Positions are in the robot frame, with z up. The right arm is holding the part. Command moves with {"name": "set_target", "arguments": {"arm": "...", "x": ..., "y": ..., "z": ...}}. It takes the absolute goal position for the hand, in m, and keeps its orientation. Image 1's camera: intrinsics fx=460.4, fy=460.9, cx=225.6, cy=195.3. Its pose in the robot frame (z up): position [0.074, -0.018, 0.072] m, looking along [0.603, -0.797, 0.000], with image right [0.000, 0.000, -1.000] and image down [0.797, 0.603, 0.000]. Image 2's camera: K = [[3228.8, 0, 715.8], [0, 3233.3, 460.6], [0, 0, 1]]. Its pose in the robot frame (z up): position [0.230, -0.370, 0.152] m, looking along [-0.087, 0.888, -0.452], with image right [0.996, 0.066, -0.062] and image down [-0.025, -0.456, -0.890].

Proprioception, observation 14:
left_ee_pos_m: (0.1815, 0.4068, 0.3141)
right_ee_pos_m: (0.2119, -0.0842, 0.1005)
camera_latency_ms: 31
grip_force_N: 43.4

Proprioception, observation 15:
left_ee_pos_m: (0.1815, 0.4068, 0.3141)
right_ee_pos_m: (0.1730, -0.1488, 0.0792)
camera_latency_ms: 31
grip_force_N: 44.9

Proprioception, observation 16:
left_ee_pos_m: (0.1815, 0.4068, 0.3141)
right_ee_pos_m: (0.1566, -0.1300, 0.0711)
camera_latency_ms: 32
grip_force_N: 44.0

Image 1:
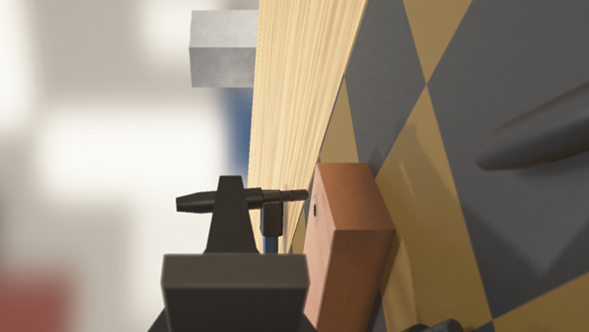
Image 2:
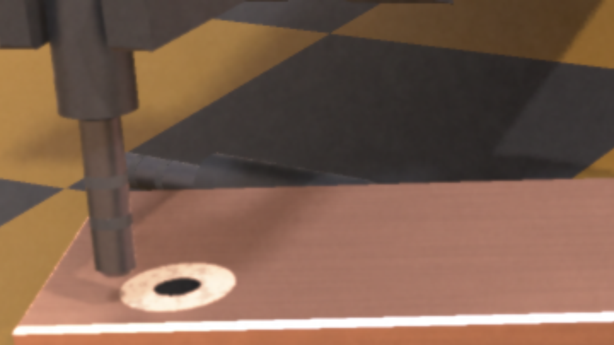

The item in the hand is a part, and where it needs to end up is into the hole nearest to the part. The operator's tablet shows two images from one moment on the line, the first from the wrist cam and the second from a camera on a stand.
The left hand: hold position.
{"name": "set_target", "arguments": {"arm": "left", "x": 0.1815, "y": 0.4068, "z": 0.3141}}
